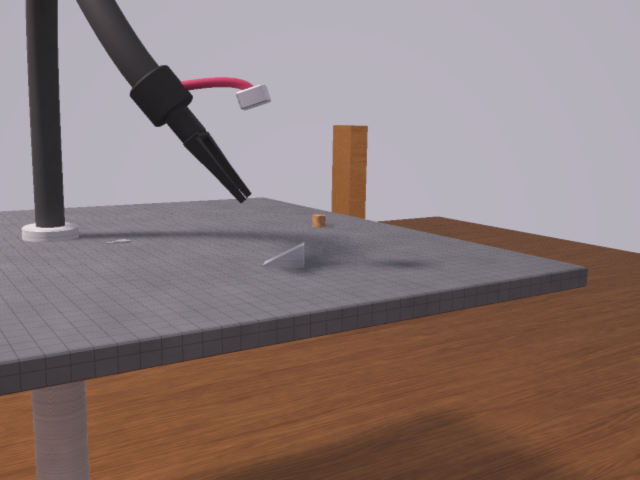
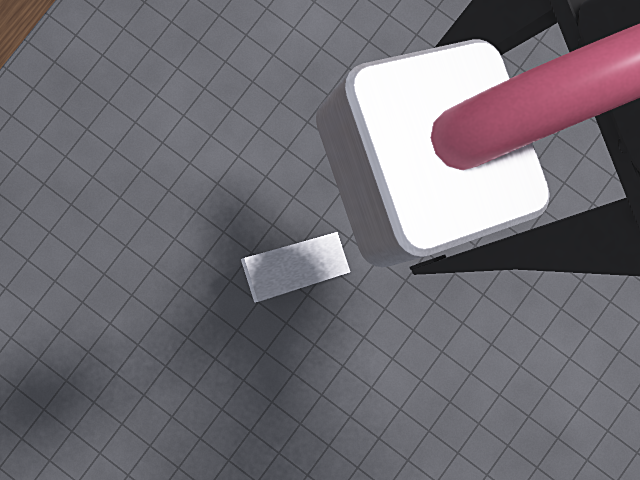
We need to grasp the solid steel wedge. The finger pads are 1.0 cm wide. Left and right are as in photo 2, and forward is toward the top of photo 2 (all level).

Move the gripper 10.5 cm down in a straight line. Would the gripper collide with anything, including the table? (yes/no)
yes
